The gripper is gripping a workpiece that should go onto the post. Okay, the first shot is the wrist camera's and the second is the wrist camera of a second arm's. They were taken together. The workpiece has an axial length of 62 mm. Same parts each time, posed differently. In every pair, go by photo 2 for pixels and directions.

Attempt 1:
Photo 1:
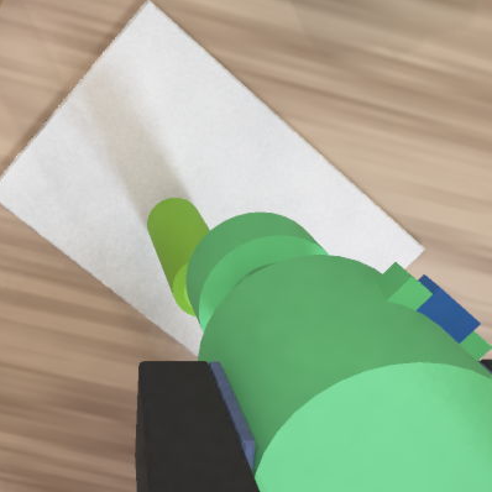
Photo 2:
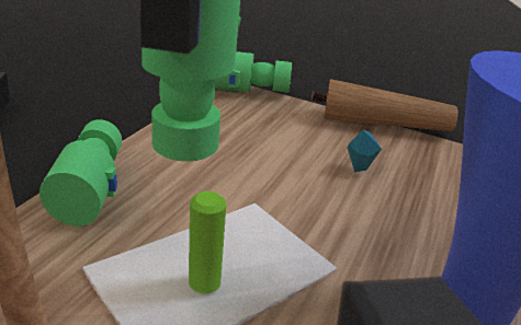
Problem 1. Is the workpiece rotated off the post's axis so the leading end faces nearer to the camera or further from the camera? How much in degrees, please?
0°
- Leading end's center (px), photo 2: (185, 144)
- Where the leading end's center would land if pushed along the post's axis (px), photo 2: (184, 187)

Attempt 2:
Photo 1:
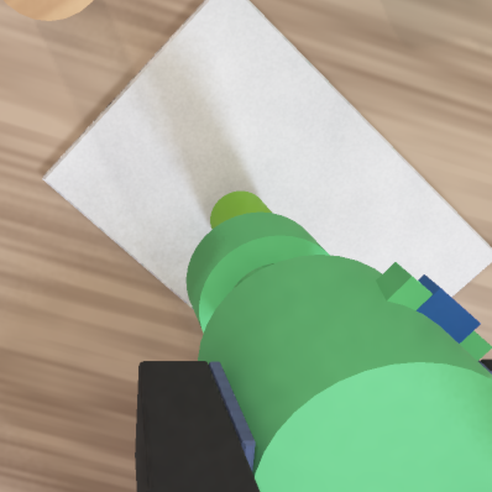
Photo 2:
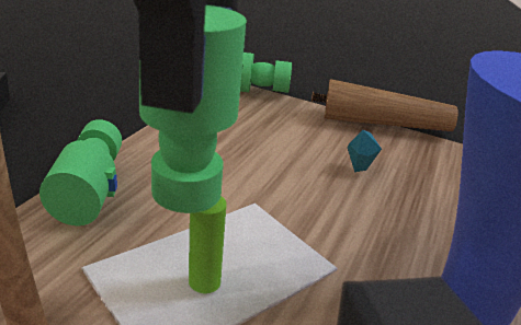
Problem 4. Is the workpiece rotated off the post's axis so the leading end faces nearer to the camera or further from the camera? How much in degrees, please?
0°
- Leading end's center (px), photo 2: (186, 192)
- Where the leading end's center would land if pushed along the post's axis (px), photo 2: (186, 210)

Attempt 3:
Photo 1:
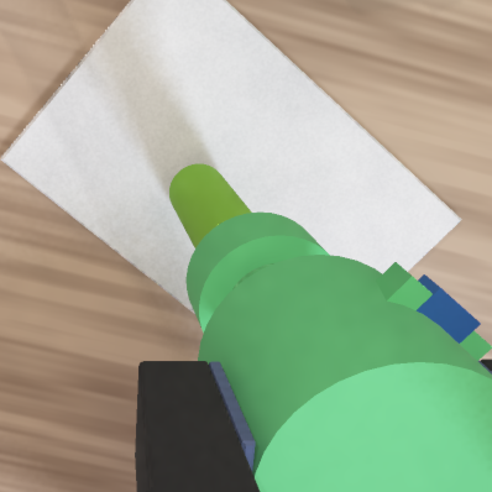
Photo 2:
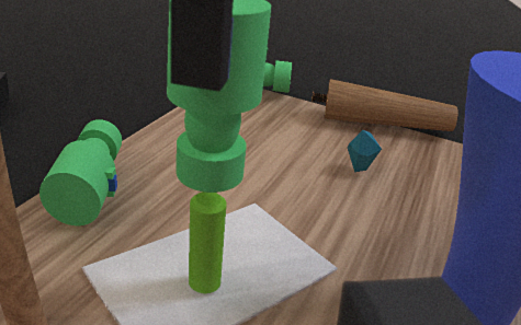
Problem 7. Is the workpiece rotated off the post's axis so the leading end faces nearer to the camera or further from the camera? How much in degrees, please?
0°
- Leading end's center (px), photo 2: (209, 173)
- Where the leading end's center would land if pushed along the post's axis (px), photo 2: (208, 198)

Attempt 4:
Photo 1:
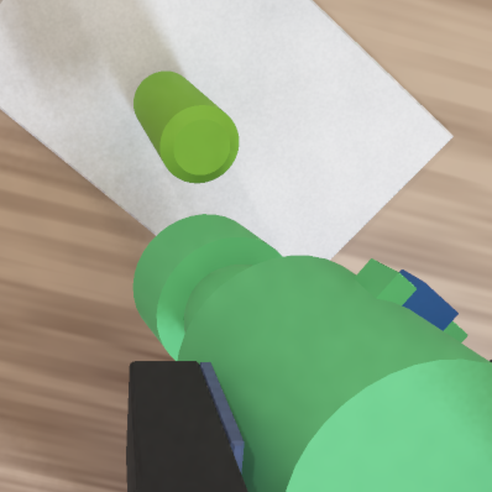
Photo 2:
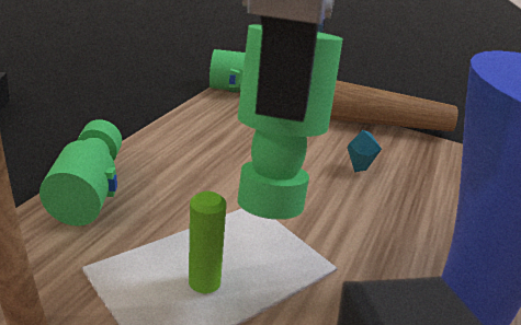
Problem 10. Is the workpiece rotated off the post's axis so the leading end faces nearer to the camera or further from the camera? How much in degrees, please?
Nearer, 11°
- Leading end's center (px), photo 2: (270, 204)
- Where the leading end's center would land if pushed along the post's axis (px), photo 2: (269, 210)

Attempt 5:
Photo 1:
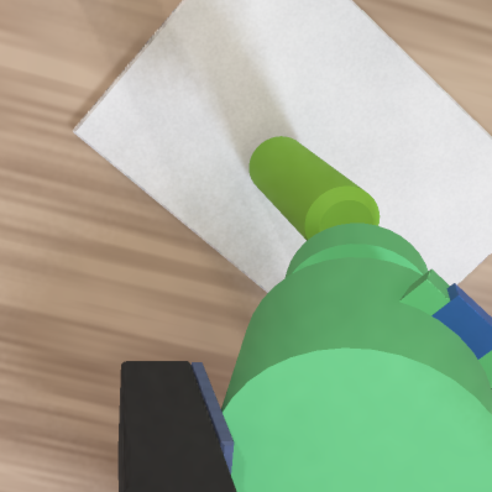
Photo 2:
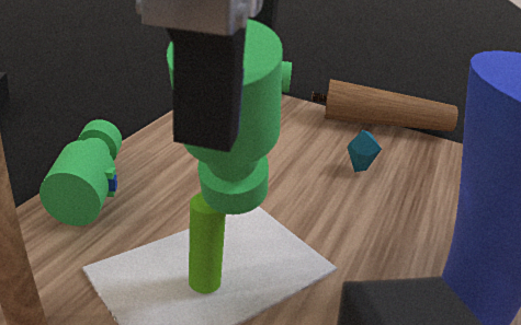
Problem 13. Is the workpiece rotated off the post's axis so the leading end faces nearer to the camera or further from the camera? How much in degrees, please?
Further, 19°
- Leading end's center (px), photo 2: (234, 187)
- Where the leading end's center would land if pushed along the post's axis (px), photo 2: (233, 202)

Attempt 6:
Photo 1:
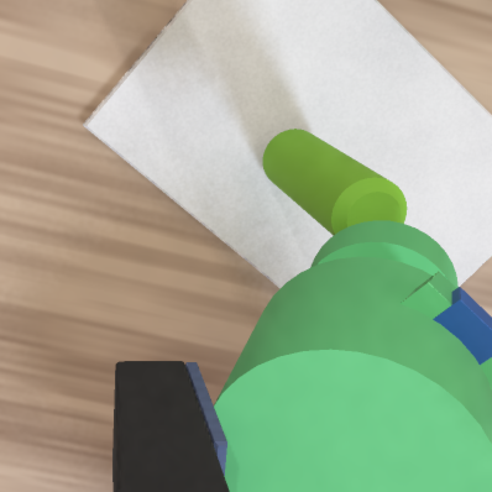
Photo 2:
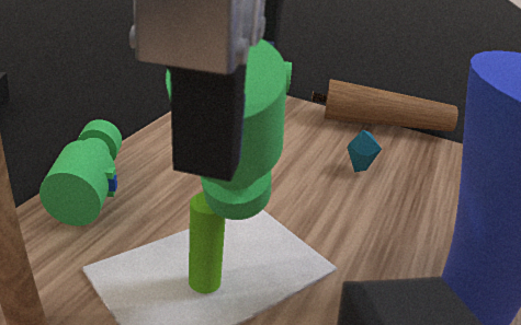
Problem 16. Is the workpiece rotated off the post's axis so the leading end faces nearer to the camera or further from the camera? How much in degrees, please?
Further, 26°
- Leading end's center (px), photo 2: (237, 190)
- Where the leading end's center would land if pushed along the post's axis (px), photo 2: (236, 203)
